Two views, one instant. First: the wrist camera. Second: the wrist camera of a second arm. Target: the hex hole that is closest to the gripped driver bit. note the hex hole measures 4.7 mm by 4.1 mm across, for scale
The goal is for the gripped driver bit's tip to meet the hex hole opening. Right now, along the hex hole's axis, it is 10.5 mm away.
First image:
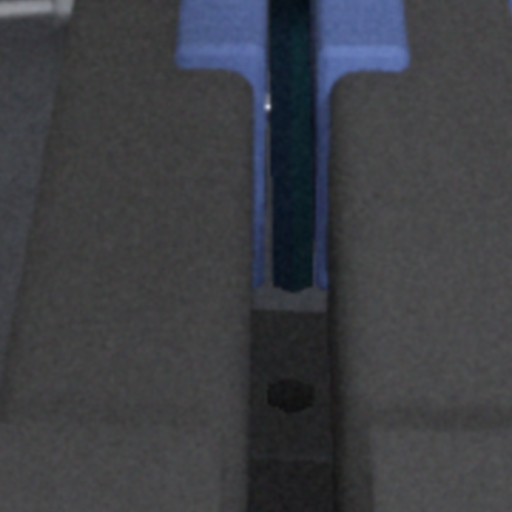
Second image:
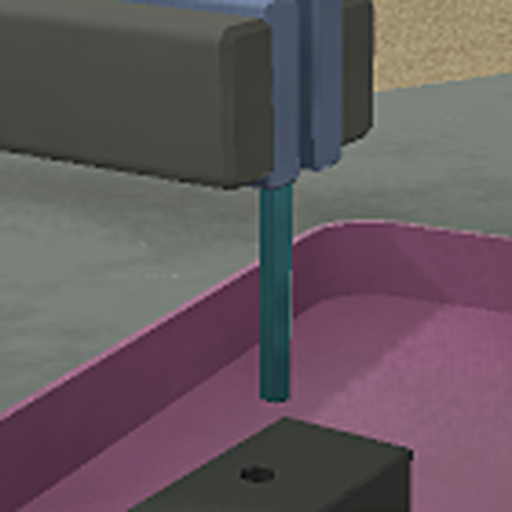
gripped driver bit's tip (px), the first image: (292, 280)
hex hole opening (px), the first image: (290, 393)
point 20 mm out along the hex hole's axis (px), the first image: (292, 210)
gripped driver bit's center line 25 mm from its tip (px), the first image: (290, 36)
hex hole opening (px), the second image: (259, 474)
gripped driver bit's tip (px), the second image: (275, 397)
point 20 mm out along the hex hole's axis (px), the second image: (255, 315)
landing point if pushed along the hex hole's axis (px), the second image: (276, 478)
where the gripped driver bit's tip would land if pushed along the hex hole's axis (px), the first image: (291, 374)

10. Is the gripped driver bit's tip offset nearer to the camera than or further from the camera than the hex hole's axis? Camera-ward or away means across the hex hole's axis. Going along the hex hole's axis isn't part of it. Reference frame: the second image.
nearer

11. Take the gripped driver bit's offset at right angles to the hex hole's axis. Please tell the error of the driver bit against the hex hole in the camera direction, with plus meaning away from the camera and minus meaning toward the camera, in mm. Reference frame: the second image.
-1.5 mm

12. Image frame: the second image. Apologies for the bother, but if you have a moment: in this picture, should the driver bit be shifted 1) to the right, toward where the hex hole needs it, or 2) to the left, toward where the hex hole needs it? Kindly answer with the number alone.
2

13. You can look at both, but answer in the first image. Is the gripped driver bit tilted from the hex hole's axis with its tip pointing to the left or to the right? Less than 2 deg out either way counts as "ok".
ok
